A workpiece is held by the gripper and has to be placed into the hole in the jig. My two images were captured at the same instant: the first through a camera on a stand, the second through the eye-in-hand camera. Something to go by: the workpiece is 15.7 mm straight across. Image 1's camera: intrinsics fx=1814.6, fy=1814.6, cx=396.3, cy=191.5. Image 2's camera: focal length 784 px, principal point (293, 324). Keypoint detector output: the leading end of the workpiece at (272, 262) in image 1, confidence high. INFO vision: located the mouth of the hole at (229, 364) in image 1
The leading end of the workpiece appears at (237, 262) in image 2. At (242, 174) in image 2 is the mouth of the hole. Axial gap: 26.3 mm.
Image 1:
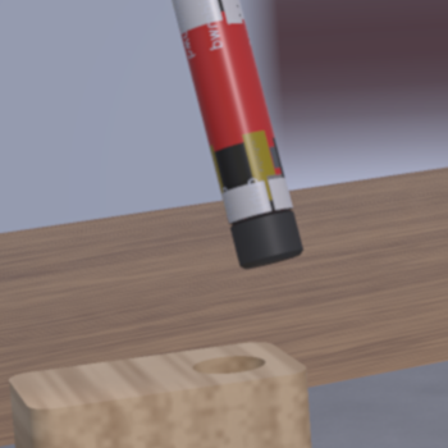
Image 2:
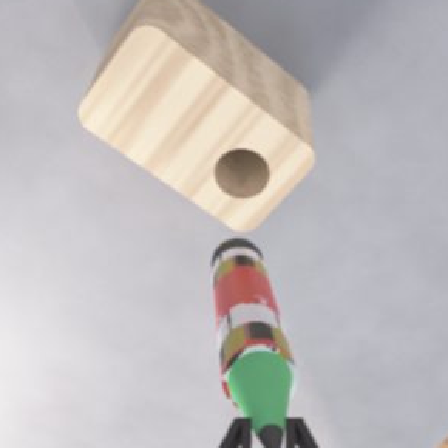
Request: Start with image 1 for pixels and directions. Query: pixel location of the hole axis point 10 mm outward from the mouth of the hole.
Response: (226, 324)
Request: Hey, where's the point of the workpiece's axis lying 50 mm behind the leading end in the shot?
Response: (220, 59)
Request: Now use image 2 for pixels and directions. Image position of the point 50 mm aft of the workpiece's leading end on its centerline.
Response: (249, 323)
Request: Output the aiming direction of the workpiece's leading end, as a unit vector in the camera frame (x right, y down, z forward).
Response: [-0.12, -0.37, 0.92]
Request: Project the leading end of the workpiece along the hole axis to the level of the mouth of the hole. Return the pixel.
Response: (239, 217)
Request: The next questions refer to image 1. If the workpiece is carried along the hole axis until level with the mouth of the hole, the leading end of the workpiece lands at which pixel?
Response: (279, 370)
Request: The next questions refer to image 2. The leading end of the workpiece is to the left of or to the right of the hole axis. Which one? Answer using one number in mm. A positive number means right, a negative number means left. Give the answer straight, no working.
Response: -0.2
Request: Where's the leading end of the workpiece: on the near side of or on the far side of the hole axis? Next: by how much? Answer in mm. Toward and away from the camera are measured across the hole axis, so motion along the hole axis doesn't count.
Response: Far side, 15.7 mm
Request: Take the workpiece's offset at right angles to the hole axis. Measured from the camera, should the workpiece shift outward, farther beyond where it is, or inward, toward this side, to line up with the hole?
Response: Inward
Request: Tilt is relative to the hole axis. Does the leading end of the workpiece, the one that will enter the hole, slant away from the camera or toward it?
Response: away
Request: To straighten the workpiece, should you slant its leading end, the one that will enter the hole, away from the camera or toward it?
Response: toward
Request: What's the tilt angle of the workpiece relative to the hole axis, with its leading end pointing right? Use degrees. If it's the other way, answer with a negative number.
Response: -4
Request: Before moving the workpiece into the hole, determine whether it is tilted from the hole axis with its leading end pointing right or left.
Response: Left
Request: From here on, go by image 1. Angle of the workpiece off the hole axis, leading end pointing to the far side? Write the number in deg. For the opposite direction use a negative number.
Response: -14
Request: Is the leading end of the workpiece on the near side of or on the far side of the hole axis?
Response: Near side
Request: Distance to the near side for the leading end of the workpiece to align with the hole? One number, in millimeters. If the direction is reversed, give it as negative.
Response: -10.1
